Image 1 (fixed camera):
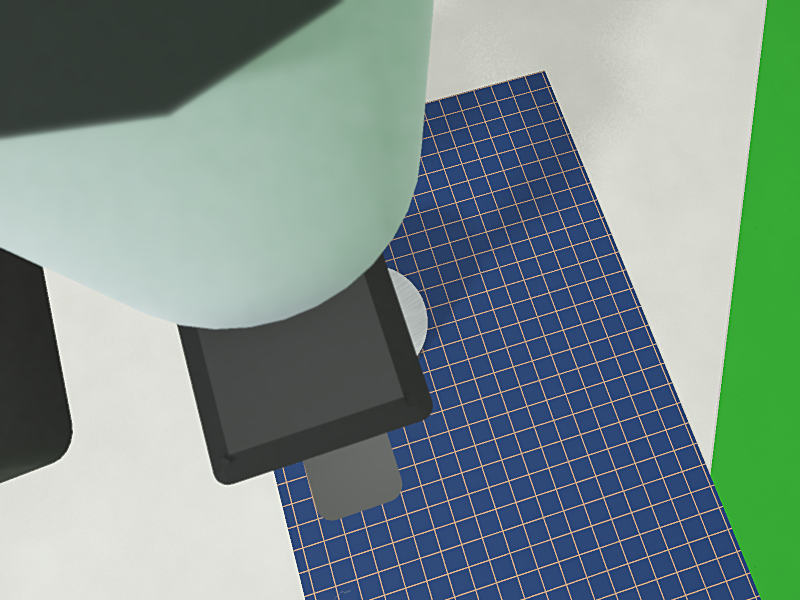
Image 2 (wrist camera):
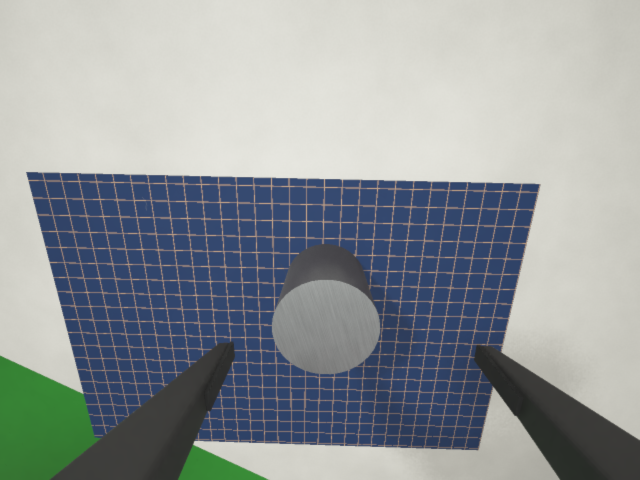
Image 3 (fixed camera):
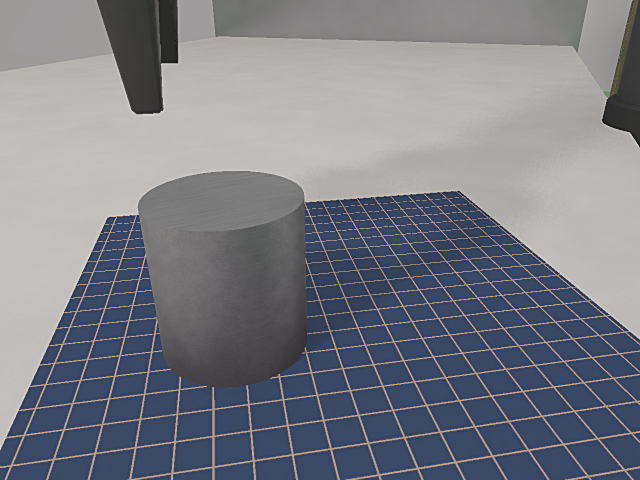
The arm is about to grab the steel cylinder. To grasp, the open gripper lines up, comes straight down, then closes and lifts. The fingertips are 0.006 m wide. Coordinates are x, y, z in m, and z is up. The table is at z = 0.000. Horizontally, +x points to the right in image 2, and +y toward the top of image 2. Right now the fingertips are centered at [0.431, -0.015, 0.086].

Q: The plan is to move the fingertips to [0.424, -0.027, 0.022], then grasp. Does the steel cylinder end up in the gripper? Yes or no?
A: Yes
